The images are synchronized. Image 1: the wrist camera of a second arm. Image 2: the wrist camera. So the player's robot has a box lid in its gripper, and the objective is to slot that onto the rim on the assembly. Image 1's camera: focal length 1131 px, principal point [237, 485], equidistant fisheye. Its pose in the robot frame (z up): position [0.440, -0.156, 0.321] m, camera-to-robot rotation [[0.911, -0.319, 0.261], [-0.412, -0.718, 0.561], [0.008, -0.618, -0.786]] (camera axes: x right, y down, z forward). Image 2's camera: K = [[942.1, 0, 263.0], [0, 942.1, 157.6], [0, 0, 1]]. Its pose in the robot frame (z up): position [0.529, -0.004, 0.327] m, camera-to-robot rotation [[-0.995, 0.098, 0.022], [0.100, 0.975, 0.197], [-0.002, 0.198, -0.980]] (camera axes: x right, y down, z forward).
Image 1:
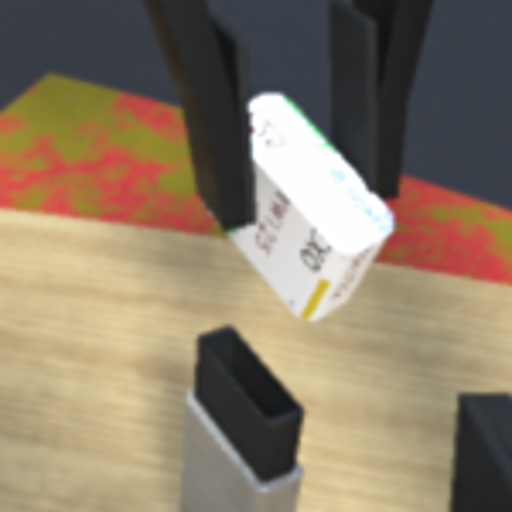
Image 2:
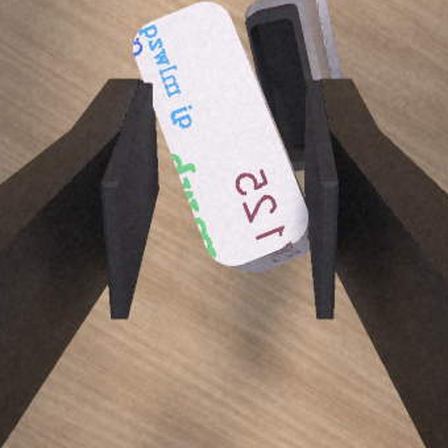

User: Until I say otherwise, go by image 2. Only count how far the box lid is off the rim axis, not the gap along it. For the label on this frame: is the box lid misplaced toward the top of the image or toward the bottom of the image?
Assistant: Bottom

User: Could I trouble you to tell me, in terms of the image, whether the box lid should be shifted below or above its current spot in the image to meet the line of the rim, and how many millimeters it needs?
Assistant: Above, 8.3 mm

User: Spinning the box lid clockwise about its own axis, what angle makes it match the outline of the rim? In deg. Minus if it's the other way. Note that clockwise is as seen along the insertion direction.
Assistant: 11

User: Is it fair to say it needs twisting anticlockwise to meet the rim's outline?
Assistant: No

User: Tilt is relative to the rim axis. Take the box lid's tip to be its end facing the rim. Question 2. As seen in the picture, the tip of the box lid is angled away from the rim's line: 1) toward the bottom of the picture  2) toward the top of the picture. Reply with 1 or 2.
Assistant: 1

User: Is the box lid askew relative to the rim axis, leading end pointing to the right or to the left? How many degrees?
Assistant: 2° right

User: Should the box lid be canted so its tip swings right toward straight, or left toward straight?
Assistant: Left

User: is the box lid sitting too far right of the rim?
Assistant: no

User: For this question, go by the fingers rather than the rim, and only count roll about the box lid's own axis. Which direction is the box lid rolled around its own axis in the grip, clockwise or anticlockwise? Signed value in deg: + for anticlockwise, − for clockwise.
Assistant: 21
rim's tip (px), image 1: [249, 373]
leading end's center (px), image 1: [275, 244]
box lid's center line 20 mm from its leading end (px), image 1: [296, 198]
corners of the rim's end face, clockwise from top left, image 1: [194, 336], [231, 323], [307, 412], [269, 427]
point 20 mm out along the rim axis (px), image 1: [256, 314]
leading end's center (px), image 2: [242, 159]
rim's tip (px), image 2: [285, 92]
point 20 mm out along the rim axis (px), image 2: [280, 106]
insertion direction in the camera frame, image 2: [0.08, -0.21, 0.97]
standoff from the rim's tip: 34.2 mm
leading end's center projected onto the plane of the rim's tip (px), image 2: [256, 128]
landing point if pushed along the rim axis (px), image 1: [263, 347]

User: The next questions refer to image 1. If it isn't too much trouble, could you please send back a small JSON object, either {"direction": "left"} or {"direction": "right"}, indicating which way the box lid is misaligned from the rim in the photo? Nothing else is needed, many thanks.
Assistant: {"direction": "right"}

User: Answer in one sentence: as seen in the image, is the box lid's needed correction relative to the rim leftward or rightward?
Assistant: Its needed correction is leftward.
